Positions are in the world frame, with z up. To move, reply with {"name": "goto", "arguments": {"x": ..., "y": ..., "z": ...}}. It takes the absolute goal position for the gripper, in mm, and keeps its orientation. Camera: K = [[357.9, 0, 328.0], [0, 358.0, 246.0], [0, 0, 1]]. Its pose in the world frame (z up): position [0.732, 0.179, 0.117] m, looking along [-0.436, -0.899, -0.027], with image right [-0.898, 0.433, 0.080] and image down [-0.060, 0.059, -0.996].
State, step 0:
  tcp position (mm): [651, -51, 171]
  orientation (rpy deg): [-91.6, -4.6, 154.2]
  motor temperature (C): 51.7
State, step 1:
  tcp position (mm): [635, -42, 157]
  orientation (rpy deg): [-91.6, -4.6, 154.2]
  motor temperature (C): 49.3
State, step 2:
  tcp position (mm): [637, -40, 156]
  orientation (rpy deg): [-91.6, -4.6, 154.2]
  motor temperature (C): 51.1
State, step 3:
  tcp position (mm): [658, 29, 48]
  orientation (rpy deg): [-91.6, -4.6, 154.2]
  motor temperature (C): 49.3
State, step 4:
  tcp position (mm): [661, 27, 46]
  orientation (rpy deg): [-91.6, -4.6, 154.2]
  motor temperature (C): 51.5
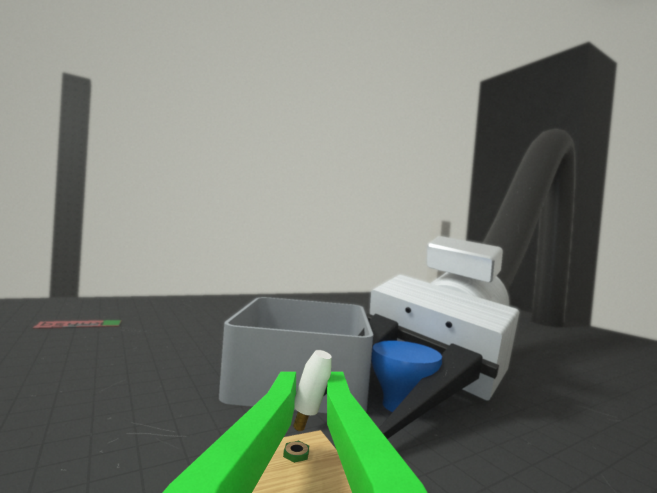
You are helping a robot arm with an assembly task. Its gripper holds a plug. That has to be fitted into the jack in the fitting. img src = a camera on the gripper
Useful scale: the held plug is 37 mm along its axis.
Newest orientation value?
[-91.6, -4.6, 154.2]
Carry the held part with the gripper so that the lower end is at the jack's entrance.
{"name": "goto", "arguments": {"x": 661, "y": 28, "z": 37}}
